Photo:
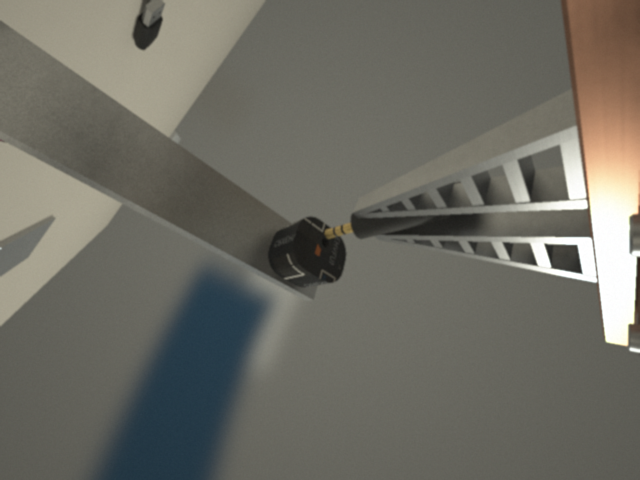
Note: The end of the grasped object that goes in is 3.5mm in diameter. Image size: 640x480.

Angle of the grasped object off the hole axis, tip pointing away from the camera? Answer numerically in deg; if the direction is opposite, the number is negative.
-6
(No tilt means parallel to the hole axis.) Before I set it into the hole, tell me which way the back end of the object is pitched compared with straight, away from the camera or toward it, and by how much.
Away from the camera by 6°
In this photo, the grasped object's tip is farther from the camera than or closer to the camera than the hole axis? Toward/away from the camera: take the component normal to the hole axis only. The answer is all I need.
closer
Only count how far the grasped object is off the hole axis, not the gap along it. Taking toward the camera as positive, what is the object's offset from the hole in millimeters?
2.6 mm
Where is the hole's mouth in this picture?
(325, 242)
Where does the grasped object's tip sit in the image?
(326, 234)
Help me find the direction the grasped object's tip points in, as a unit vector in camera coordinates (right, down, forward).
[-0.75, 0.20, 0.63]
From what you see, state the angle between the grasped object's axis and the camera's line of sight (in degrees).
52°
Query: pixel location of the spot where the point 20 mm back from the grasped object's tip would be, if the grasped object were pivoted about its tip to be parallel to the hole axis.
(370, 219)
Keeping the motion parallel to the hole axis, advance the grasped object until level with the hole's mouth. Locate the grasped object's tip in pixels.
(318, 237)
